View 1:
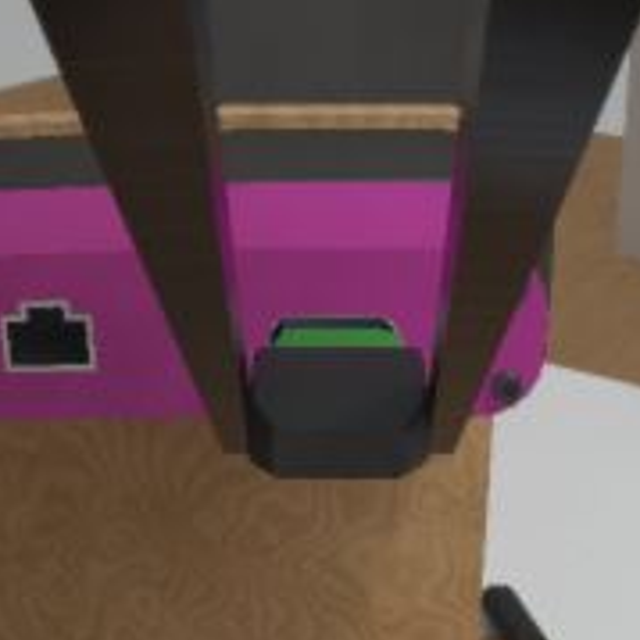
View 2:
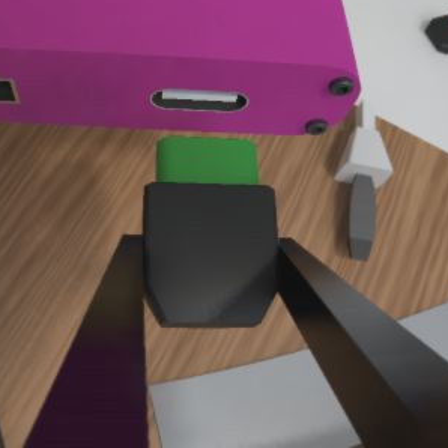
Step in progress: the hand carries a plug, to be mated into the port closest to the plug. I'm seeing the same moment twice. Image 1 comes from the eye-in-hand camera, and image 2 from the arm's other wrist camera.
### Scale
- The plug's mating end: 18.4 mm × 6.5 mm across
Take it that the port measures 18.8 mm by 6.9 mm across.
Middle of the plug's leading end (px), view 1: [338, 350]
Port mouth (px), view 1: [333, 339]
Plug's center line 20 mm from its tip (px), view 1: [338, 409]
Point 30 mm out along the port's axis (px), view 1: [332, 425]
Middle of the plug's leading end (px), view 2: [206, 145]
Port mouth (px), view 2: [199, 100]
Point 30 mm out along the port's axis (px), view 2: [202, 249]
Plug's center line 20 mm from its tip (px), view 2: [208, 251]
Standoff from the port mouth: 11.0 mm
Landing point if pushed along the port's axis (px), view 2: [205, 93]
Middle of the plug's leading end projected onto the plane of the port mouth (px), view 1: [338, 322]

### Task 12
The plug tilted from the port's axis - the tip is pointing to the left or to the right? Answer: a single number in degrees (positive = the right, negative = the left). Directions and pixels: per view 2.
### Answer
0

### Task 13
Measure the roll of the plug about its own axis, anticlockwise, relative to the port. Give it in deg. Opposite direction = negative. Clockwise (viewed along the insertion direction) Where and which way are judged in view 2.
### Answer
0

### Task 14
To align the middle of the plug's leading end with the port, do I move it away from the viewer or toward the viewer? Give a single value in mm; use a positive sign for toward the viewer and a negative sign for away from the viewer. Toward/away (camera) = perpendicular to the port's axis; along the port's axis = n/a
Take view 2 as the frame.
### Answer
-2.5

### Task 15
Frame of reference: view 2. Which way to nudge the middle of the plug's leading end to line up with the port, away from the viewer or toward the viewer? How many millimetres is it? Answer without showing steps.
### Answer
2.5 mm away

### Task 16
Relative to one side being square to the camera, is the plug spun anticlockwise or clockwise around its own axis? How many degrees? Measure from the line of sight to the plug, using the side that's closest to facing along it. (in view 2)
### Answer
8 degrees clockwise

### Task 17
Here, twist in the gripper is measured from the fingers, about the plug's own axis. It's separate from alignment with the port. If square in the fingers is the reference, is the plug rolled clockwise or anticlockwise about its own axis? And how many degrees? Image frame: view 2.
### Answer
0 degrees
